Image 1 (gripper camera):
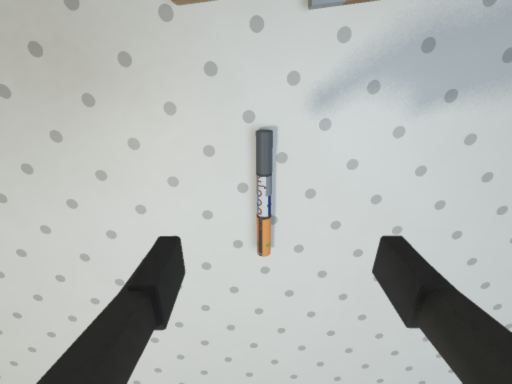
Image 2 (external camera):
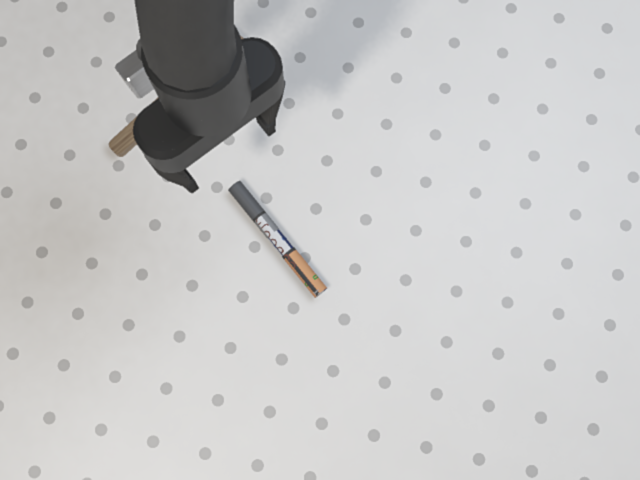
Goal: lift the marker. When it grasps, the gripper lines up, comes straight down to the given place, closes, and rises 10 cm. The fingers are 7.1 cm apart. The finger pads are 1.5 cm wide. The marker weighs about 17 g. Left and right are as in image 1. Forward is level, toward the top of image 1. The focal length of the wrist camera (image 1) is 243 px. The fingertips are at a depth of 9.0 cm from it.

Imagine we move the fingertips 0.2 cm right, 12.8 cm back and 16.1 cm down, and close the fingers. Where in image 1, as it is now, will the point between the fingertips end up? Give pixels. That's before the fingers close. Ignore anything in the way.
(263, 253)

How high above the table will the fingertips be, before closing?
0.5 cm

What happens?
It's held firmly, and lifts cleanly.

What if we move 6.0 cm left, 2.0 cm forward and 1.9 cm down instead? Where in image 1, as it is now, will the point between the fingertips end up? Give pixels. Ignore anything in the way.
(129, 186)

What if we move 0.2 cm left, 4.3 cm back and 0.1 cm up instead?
(271, 335)

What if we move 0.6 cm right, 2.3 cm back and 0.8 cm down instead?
(290, 283)

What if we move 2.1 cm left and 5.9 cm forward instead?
(209, 80)

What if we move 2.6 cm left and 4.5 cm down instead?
(223, 200)

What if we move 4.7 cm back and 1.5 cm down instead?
(273, 310)

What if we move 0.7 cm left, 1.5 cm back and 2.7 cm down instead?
(259, 244)
